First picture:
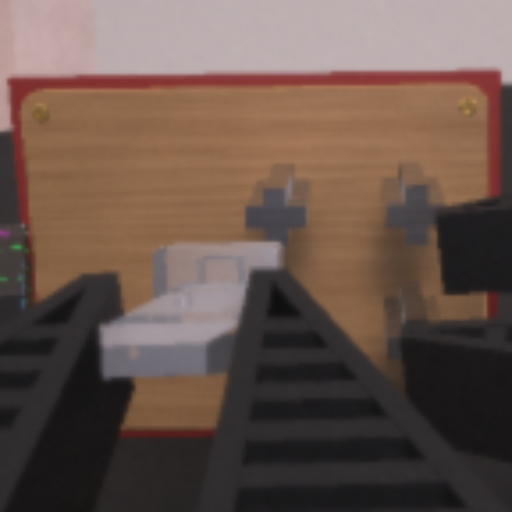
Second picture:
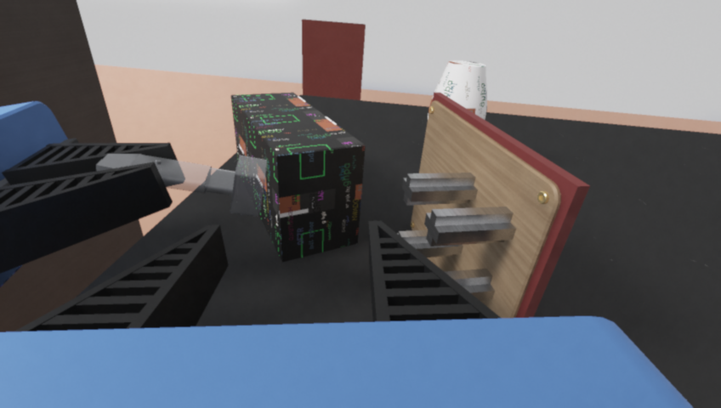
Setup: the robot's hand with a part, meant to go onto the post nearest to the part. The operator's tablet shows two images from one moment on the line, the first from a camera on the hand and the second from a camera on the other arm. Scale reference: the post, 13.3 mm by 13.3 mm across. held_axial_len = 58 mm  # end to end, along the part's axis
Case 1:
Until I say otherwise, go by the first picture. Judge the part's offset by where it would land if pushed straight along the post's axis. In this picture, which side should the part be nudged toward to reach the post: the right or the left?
It should be nudged toward the right.
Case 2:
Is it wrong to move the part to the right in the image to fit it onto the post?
No
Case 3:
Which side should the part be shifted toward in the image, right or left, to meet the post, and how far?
Right, 3.1 mm
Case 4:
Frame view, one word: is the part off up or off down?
up
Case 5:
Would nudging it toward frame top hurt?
Yes
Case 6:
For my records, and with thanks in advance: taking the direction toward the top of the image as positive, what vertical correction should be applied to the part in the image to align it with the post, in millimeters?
-1.0 mm
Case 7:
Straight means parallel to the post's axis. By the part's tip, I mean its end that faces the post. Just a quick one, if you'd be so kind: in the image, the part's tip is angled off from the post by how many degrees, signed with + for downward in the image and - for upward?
+12°
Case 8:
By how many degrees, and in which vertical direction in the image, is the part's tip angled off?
12° down
